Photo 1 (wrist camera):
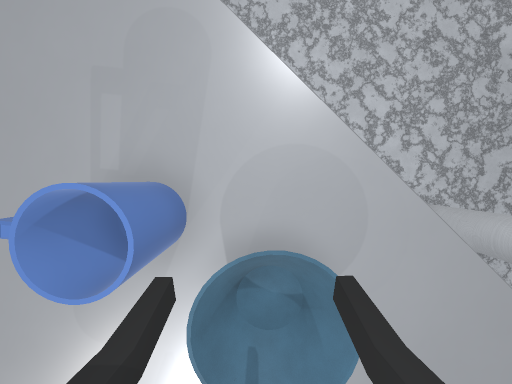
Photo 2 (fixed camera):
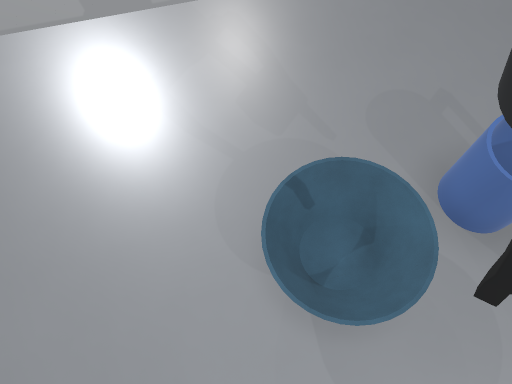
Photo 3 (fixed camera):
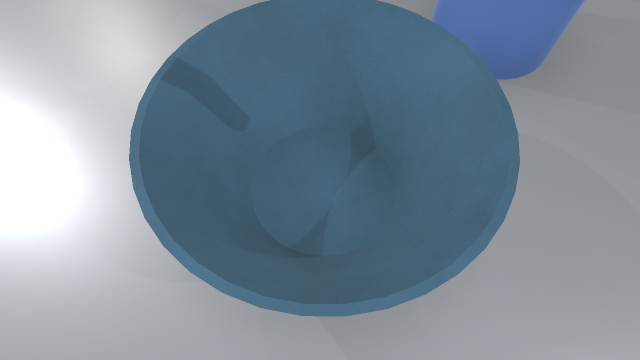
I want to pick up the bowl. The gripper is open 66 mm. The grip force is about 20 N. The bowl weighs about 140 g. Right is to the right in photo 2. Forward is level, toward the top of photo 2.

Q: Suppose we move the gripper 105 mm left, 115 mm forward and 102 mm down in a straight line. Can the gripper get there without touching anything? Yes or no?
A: No
